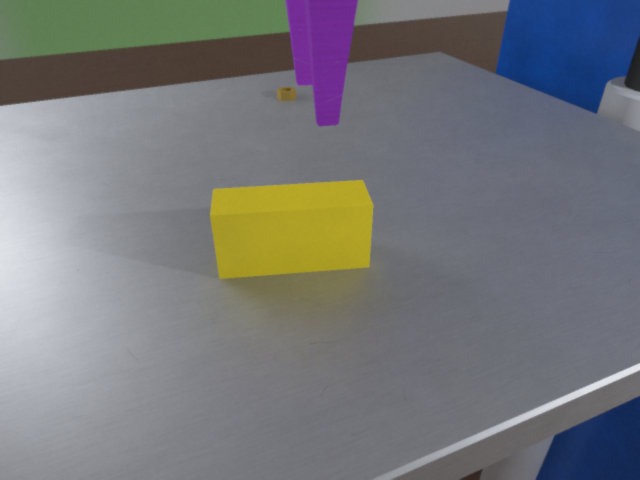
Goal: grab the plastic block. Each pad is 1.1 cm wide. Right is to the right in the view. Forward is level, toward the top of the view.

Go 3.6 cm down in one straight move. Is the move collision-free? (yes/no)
yes
